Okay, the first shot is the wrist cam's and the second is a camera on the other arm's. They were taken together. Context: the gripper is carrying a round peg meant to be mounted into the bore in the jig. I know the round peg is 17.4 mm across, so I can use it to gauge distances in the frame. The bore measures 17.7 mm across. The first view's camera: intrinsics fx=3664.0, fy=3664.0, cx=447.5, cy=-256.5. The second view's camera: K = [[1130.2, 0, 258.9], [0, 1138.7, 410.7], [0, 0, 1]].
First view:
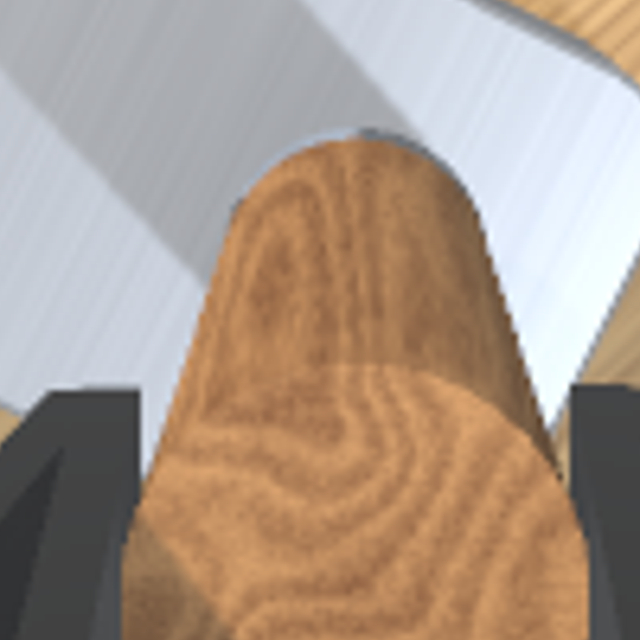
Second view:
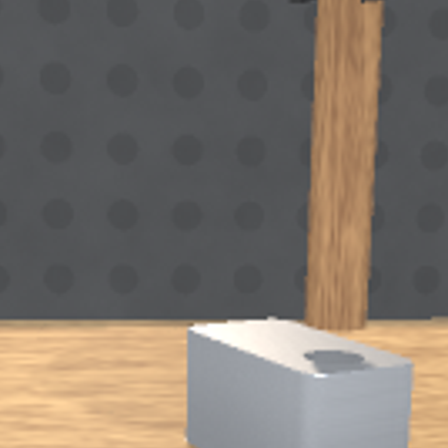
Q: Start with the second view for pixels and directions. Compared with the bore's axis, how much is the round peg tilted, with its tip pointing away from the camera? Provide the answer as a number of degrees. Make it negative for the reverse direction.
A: 0
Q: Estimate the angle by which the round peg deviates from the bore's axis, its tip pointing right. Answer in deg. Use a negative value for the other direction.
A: 0
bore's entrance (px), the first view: (355,260)
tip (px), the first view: (355,274)
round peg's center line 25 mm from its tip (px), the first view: (355,325)
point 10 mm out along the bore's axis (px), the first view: (355,278)
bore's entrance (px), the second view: (333,356)
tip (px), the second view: (335,325)
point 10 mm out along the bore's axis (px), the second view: (335,322)
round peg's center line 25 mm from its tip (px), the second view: (339,236)
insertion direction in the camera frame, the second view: [-0.03, 0.96, 0.26]
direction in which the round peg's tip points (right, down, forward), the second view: [-0.03, 0.96, 0.26]
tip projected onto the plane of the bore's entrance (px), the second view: (333,356)
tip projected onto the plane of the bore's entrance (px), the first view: (355,257)
